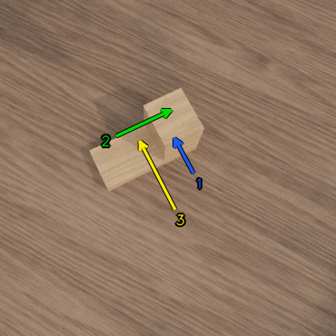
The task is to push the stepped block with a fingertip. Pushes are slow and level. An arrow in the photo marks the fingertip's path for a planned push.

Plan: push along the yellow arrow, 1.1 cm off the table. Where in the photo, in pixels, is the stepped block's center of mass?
(158, 137)

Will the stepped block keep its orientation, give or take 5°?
No
